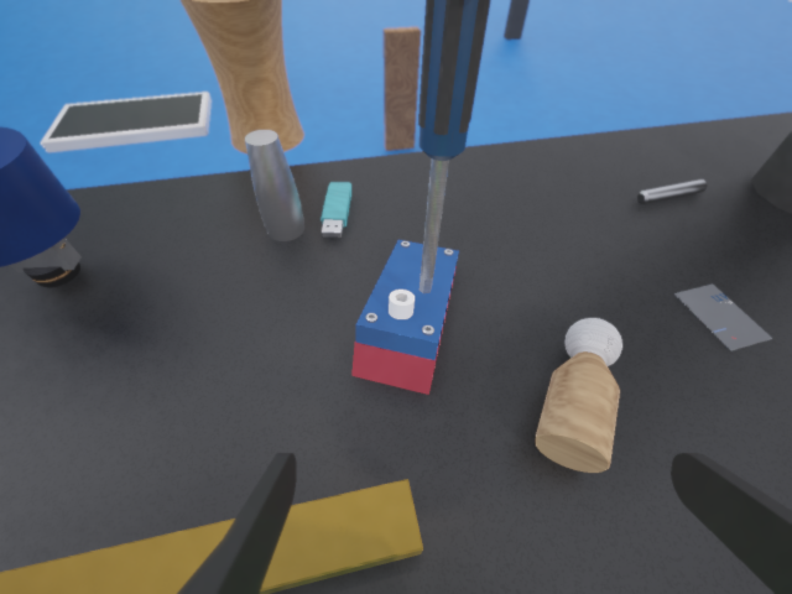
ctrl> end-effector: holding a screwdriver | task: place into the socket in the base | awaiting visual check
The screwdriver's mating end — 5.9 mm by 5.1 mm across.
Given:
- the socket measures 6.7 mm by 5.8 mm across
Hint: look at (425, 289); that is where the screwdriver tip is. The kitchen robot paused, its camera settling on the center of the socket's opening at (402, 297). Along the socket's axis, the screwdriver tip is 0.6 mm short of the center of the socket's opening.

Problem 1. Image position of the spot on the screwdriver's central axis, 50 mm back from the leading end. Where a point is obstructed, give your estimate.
(436, 194)

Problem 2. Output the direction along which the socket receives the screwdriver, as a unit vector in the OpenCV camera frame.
[-0.07, 0.78, 0.62]

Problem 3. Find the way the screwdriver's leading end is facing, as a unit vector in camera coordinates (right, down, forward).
[-0.02, 0.67, 0.75]

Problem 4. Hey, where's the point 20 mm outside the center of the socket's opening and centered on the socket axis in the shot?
(405, 259)

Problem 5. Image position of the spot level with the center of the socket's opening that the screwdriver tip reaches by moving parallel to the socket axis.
(425, 290)

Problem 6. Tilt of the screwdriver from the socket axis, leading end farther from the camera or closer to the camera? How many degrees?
Farther, 10°

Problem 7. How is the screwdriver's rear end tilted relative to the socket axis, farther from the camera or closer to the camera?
Closer

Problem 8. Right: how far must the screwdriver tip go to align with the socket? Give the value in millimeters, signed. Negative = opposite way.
-10

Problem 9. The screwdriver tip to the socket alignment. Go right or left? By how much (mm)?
Left, 10 mm

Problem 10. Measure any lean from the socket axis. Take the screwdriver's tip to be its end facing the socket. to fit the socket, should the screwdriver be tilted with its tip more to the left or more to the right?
left

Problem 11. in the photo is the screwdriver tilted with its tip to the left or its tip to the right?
right

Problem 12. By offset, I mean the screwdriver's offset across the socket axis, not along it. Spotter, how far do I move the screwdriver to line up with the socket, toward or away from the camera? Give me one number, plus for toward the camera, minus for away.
+7 mm

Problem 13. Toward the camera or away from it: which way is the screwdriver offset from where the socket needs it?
Away

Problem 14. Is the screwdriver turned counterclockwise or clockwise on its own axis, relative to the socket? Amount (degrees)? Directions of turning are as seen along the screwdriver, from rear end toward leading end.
Unclear from this view: probably between 6° clockwise and 29° counterclockwise. I'd look again from closer, or from another side.
